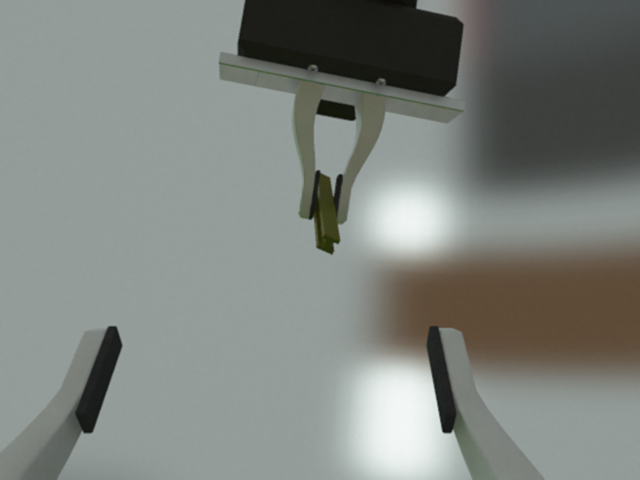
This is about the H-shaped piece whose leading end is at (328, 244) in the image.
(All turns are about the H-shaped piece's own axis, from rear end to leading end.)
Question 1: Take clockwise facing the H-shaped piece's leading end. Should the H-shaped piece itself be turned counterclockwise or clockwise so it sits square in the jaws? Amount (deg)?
Counterclockwise, 16°
